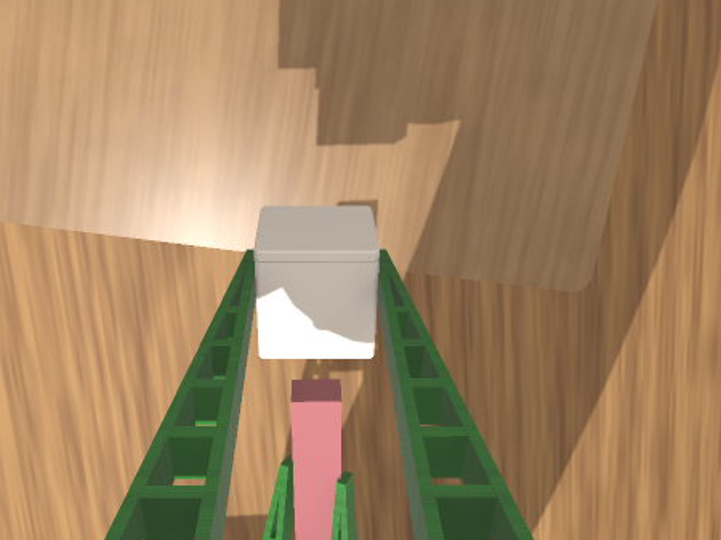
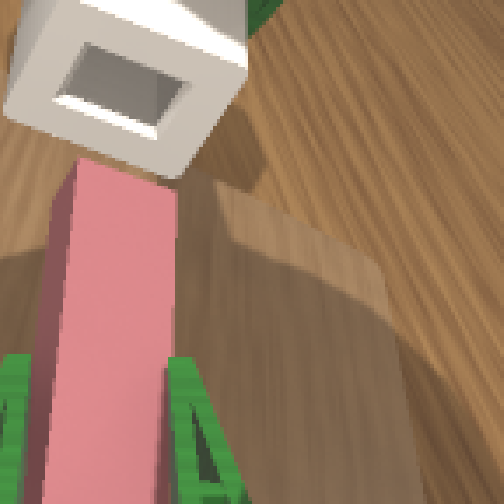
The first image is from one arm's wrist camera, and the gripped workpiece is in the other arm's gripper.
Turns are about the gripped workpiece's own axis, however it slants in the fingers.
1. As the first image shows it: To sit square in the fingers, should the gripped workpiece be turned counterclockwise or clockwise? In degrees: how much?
23 degrees clockwise

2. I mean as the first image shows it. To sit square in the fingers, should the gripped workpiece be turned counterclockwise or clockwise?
Clockwise

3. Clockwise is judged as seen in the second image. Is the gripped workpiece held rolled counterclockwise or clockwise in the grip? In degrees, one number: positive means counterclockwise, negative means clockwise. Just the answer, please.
-23
